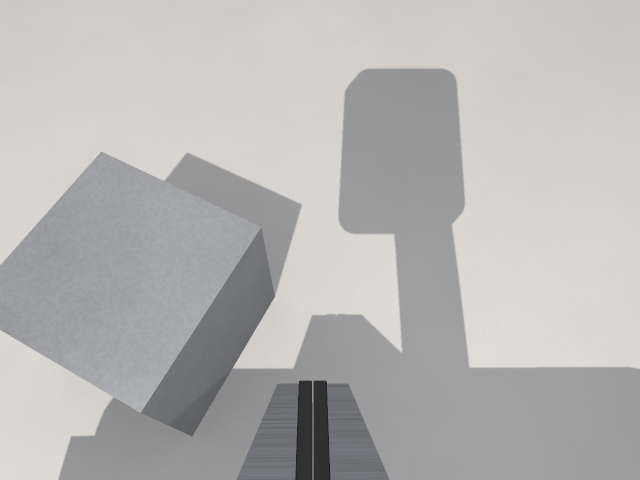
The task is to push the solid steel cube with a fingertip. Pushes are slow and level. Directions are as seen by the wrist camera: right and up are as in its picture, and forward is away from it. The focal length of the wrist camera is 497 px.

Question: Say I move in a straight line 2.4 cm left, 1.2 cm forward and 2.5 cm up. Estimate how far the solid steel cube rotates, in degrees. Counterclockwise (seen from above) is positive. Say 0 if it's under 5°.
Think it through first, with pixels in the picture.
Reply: The push goes from (312, 403) to (195, 259).
In the picture, it goes mostly up.
The center of mass is at (149, 301). Projected to the push's height, it's at (136, 286).
The push's line passes right of the center of mass.
Pushing up, right of the center of mass, turns it counterclockwise.
Answer: 17

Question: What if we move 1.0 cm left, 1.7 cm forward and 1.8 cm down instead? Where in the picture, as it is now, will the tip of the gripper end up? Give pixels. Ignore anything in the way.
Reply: (268, 461)

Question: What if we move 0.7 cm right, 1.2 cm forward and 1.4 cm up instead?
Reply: (350, 316)

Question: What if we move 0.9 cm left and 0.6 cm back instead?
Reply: (255, 415)

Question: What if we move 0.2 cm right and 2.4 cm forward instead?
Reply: (321, 368)
